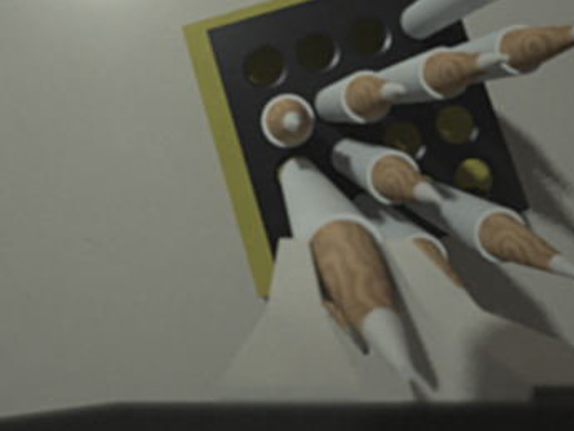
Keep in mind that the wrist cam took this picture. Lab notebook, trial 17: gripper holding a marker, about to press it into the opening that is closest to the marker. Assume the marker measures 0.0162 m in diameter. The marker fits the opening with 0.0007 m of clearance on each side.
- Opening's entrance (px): (297, 174)
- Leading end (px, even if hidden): (299, 176)
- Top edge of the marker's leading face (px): (298, 160)
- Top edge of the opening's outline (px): (297, 154)
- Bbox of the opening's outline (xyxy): [278, 154, 316, 193]
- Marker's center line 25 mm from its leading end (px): (303, 185)
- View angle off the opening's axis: 8°
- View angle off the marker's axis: 9°
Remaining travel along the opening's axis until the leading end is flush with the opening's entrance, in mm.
Hard to tell when looking along the axis: roughly 0 to 21 mm. A look from the side would help.
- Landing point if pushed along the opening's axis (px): (297, 173)
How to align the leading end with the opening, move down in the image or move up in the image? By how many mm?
0.2 mm down
